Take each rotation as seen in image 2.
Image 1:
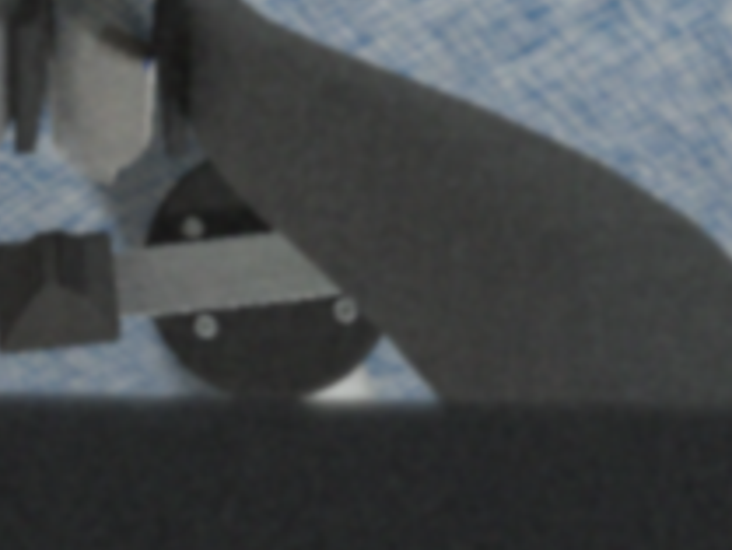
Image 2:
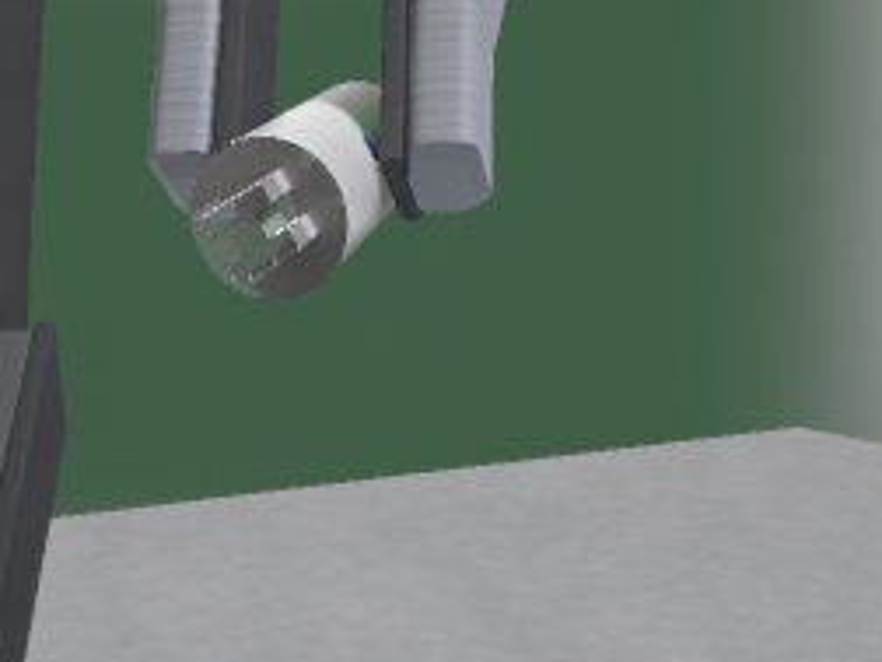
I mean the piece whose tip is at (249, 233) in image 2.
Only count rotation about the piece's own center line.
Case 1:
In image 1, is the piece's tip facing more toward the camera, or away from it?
Away

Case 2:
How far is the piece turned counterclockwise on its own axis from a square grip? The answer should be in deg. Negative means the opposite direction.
28
